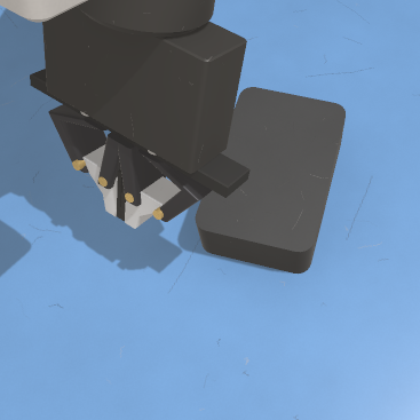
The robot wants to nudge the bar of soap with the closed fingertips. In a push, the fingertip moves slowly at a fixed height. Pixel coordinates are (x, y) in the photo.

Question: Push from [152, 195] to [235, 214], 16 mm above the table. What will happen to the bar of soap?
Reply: It slides, and turns counterclockwise by about 35° (seen from above).
